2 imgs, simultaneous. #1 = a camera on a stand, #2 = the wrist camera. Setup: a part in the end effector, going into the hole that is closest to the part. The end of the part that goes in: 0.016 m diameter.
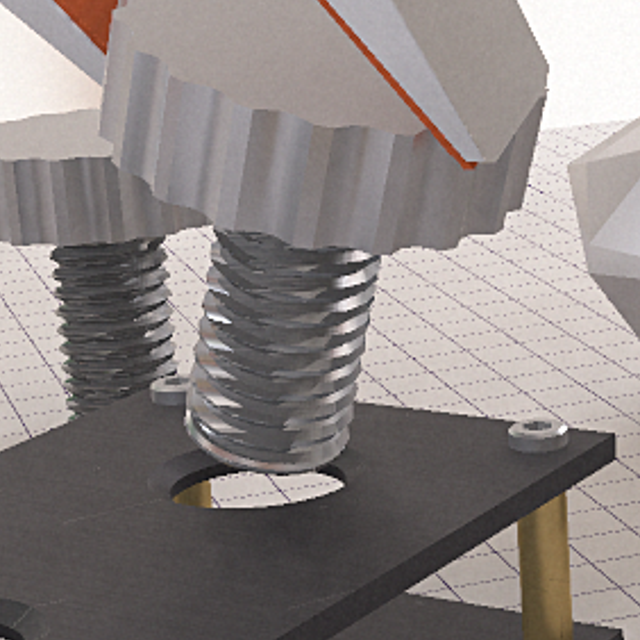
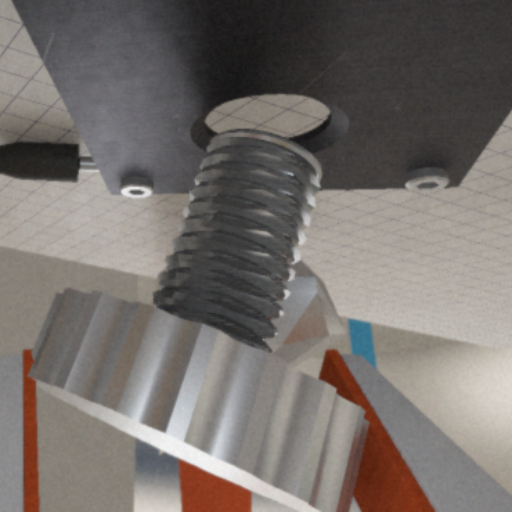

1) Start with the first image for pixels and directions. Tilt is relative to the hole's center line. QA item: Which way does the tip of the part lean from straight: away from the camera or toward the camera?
The tip leans 14° away from the camera.
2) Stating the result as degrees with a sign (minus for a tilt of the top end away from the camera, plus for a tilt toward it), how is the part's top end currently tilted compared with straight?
+14°
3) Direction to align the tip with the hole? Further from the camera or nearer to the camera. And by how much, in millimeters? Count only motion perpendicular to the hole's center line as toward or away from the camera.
nearer, 0.7 mm
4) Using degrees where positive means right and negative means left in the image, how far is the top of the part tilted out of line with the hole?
13°
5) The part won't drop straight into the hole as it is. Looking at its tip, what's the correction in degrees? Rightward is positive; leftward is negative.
+13°
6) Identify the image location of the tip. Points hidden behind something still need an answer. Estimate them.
(264, 434)
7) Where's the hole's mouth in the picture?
(256, 471)
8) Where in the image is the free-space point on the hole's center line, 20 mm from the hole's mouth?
(238, 266)
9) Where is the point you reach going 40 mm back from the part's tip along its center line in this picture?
(333, 42)
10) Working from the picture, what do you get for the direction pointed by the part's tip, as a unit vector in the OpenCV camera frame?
[-0.19, 0.85, 0.50]
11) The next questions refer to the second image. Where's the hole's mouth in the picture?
(266, 131)
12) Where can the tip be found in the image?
(264, 157)
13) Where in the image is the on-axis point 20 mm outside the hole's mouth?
(276, 271)
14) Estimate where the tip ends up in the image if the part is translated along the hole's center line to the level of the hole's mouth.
(263, 135)
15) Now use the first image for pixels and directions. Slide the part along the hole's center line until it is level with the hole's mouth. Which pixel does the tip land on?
(267, 468)
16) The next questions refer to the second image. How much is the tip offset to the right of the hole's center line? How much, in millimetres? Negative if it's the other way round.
-0.5
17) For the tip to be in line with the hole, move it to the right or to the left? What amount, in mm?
right, 0.5 mm
